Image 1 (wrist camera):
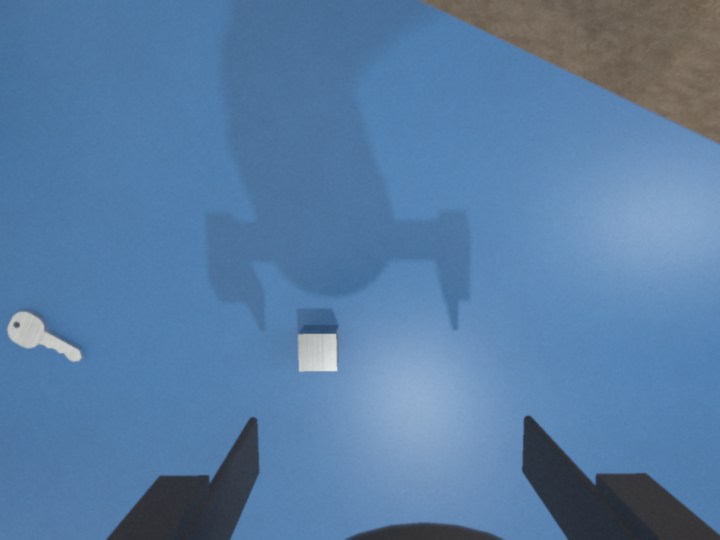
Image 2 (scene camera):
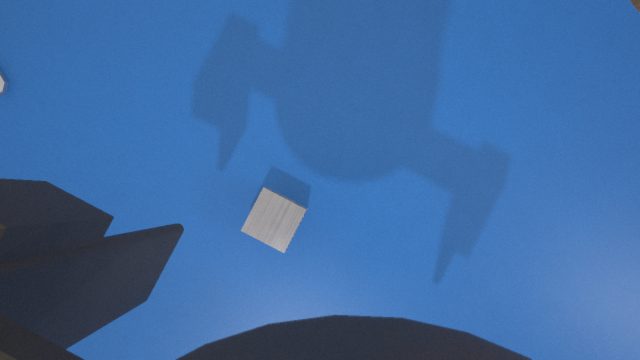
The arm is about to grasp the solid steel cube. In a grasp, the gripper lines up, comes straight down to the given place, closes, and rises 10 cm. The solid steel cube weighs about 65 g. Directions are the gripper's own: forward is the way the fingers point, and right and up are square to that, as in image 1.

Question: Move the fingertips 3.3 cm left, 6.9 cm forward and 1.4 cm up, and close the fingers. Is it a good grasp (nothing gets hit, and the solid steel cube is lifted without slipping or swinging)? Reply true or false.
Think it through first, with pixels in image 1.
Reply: Open fingertips: (233, 354) and (412, 352)
Their height above the table: 0.8 cm
Way in: clear.
The fingers overlap it by 1.2 cm from their tips.
Width at the pads: 1.9 cm
Once gripped, the pads press on it head-on.
Weight: about 65 g
Center of mass: (319, 347), 0.3 cm horizontally from the middle of where it's gripped
The pads can hold that.
Answer: true
